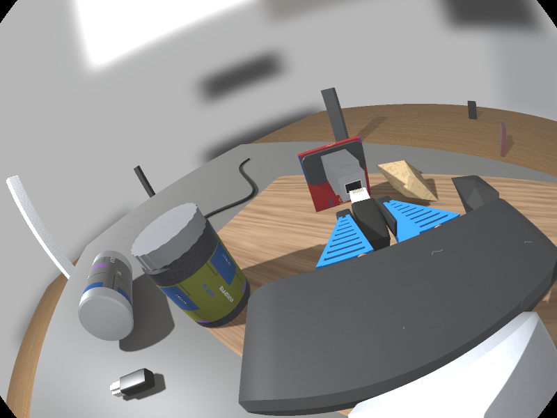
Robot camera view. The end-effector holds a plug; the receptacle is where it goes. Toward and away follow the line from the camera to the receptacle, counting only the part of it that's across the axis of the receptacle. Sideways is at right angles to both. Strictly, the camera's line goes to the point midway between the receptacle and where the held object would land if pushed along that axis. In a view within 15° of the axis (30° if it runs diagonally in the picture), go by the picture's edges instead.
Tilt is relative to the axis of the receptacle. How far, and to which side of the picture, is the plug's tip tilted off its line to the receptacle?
9° to the right

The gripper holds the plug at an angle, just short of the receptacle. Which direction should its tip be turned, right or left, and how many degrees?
Left, 9 degrees

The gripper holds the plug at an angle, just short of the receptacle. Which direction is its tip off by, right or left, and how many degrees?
Right, 9 degrees

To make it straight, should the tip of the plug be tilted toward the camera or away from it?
The tip should be tilted 5° away from the camera.
